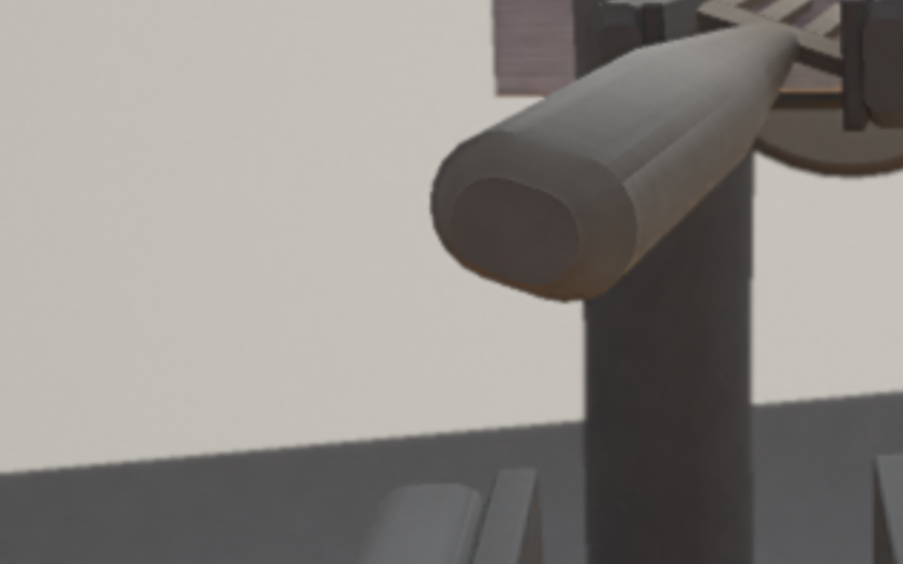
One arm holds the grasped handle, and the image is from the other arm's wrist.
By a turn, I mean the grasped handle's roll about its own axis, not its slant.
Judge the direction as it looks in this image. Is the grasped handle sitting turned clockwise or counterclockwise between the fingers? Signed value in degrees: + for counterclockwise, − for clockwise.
-19
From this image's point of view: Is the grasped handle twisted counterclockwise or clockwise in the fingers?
Clockwise
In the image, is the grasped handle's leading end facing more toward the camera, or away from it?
Toward
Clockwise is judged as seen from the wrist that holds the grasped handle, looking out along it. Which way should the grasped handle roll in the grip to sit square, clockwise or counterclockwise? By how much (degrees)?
Clockwise, 19°
